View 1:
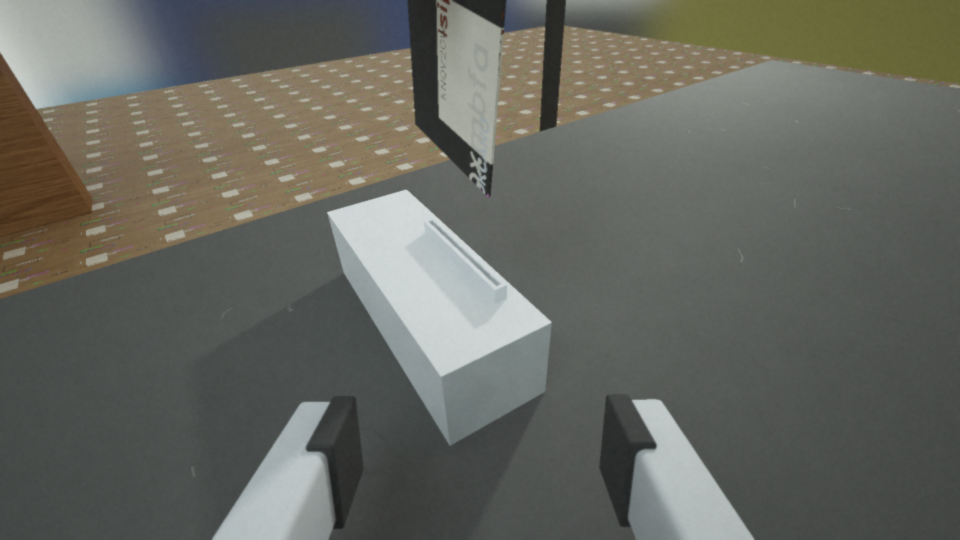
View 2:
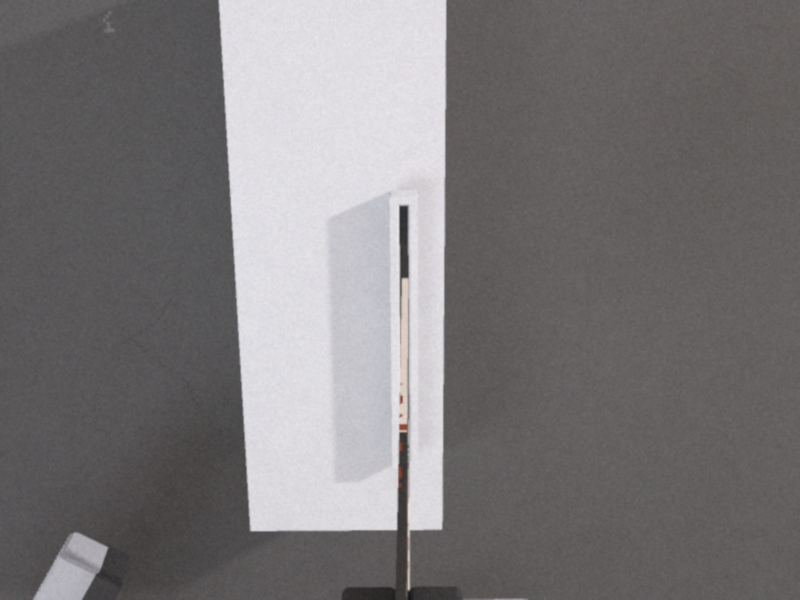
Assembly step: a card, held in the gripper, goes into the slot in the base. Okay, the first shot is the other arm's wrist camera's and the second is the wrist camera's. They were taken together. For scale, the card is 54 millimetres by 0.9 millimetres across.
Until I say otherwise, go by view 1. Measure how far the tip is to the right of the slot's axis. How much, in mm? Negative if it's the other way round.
-1.9
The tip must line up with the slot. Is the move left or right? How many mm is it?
1.9 mm right
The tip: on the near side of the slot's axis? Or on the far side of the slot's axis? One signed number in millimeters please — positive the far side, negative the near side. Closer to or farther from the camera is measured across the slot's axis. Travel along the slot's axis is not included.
4.0
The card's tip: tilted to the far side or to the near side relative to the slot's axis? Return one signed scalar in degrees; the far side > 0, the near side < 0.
9
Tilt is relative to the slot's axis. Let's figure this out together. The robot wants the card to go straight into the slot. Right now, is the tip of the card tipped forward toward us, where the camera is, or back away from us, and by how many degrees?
Back away from us, 9 degrees.
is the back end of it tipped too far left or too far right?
right
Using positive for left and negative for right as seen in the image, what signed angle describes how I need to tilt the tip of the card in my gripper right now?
-4°
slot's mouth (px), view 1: (460,249)
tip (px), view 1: (449,157)
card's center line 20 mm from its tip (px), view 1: (449,103)
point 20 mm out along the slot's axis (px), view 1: (457,205)
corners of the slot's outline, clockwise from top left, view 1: (429,221), (432,220), (499,283), (495,284)
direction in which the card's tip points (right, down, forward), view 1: [-0.05, 0.70, 0.72]
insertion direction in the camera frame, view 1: [0.03, 0.80, 0.60]
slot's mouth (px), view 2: (404,338)
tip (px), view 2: (406,390)
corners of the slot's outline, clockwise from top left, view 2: (398,208), (408,208), (409,458), (400,458)
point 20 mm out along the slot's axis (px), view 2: (405,375)
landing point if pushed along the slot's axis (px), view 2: (405,317)
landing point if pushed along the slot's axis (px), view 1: (455,244)
